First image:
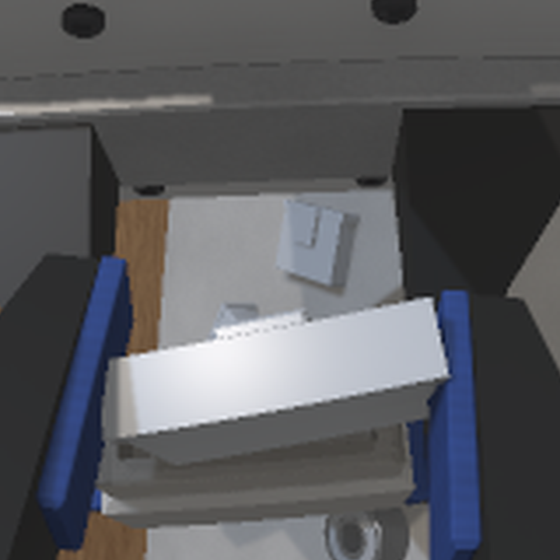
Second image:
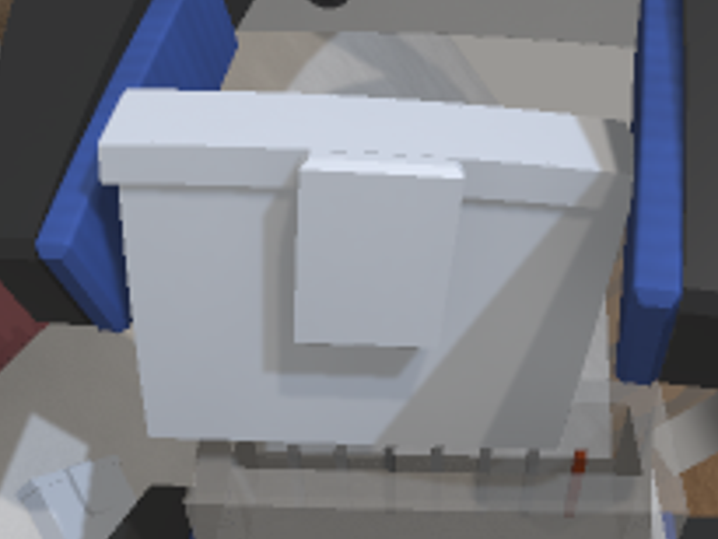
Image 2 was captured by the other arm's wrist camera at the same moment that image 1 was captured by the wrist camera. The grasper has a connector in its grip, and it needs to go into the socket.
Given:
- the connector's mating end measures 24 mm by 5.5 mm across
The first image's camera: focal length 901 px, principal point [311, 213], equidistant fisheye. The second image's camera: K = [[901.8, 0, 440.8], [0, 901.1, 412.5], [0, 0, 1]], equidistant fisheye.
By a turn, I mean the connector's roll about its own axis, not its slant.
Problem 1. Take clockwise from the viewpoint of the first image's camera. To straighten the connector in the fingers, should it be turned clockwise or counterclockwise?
Clockwise

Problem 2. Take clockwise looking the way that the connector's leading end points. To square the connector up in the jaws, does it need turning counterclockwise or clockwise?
Clockwise
